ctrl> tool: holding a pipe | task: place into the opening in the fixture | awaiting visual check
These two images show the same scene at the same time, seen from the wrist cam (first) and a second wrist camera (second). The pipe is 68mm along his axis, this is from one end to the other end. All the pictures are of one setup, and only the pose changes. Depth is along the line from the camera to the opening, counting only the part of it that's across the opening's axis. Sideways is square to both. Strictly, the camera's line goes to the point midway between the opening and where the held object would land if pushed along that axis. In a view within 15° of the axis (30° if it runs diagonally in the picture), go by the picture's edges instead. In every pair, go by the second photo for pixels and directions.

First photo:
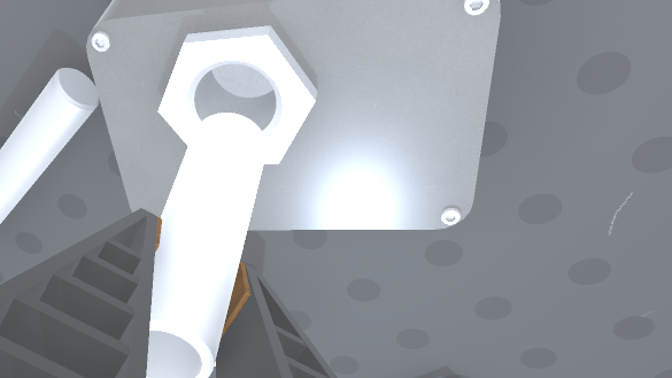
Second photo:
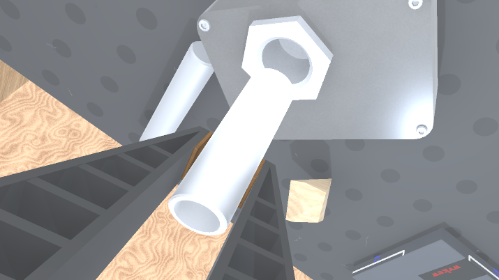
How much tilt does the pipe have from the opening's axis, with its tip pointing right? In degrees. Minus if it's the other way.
0
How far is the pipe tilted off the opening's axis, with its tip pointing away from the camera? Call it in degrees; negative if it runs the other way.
0
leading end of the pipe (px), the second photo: (271, 88)
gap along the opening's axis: 23.7 mm

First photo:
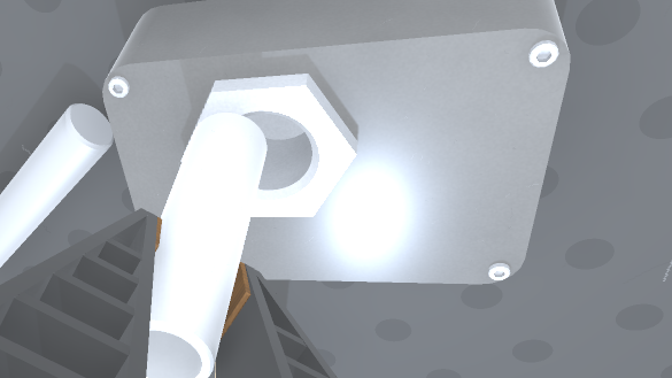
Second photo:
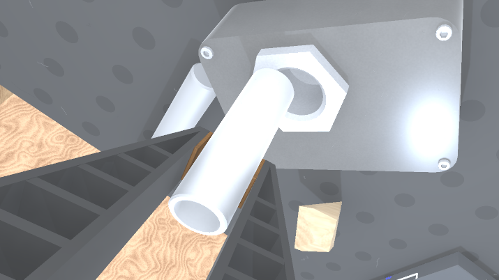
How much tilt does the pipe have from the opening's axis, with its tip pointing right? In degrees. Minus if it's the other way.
1
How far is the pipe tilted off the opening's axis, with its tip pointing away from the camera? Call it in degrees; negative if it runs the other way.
1
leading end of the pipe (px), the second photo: (271, 88)
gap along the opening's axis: 1.9 mm

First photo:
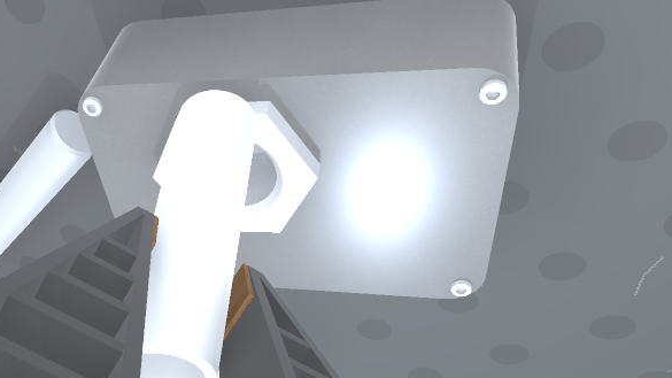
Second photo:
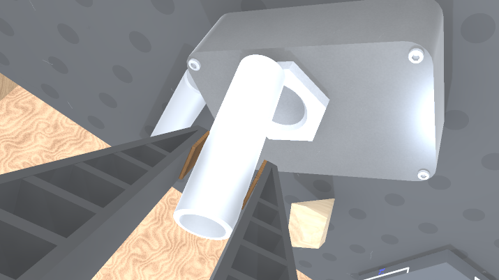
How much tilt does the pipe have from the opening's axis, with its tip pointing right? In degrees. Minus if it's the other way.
-7
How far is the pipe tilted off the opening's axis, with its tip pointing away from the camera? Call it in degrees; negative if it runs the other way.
-1
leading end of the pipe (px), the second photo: (262, 74)
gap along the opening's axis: 1.3 mm

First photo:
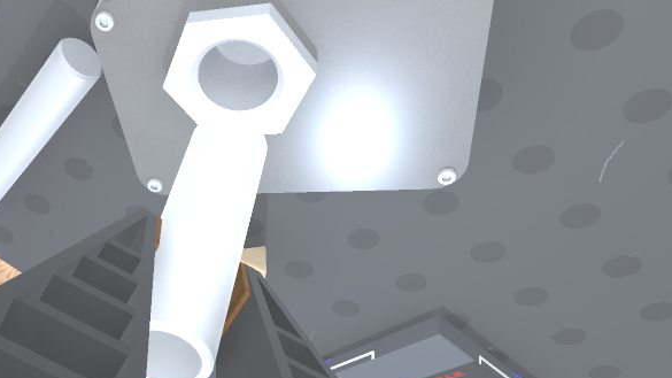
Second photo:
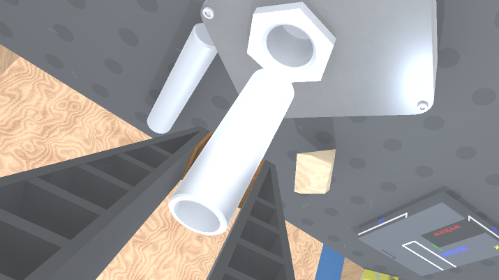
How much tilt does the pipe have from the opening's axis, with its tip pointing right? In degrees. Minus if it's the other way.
4
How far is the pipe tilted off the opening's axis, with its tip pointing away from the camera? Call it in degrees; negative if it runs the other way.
5
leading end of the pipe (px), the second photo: (271, 88)
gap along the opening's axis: 33.7 mm

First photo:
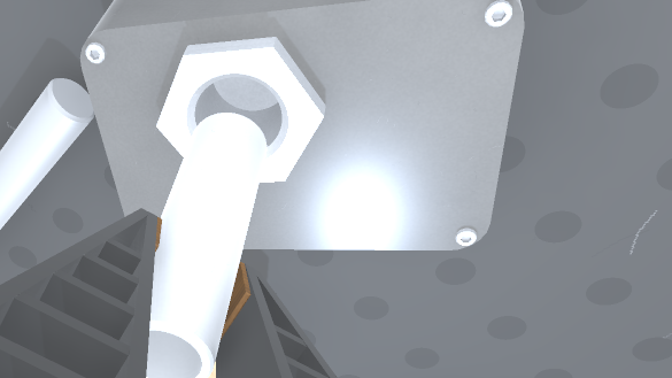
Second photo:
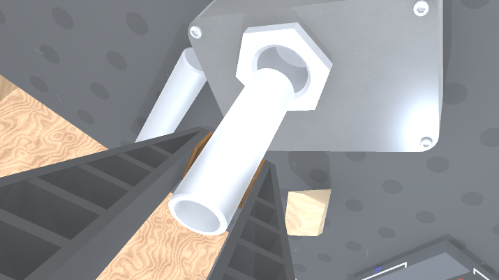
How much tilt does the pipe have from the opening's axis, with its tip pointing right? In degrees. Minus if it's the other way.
0
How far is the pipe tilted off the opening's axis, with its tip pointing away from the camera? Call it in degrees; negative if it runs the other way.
0
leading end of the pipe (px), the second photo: (271, 88)
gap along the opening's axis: 11.4 mm

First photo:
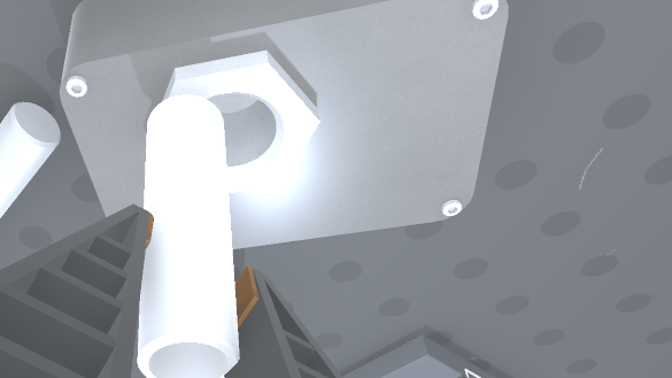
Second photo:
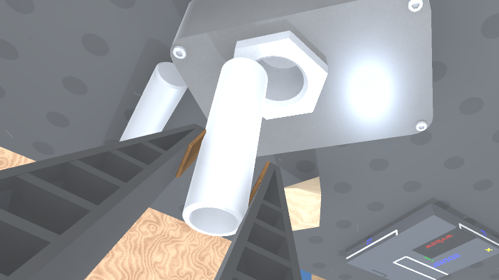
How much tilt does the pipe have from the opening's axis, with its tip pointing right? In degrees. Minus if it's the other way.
0
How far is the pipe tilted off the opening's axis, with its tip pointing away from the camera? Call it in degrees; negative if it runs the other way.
0
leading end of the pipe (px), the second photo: (244, 77)
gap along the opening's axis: 4.2 mm
